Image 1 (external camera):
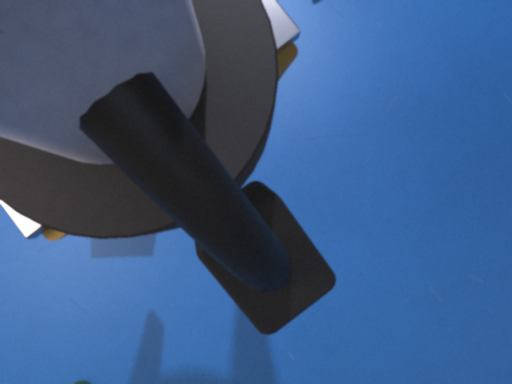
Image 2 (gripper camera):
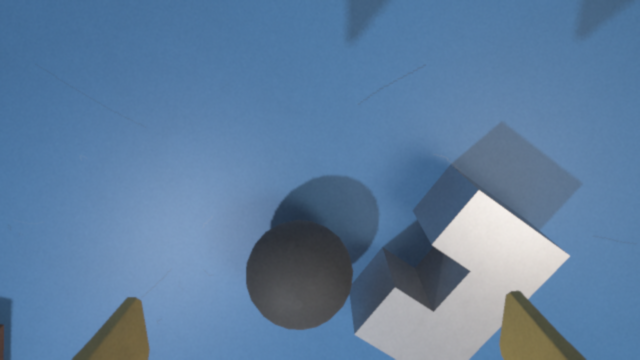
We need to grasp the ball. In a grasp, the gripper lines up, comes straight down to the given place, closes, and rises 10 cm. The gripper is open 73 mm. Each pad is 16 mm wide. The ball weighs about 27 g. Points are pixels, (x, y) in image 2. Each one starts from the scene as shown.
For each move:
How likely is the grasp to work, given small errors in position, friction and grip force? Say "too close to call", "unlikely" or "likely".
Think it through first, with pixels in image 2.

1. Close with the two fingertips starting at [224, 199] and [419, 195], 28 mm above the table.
Way in: clear.
Between the pads: nothing. They close 7 mm to the side of it.
Answer: unlikely

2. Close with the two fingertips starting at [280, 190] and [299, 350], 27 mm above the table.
Way in: clear.
The fingers overlap it by 17 mm from their tips.
Width at the pads: 42 mm
Once gripped, the pads press on it about 10° from head-on.
Weight: about 27 g
Center of mass: [299, 273], 3 mm horizontally from the middle of where it's gripped
The pads can hold that.
Answer: likely

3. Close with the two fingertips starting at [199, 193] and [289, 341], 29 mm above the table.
Way in: clear.
The fingers overlap it by 13 mm from their tips.
They meet a corner or a slope.
That's too steep for friction to hold.
Answer: unlikely

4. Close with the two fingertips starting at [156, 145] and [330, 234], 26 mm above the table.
Way in: a finger hits the ball at [322, 262].
Answer: unlikely
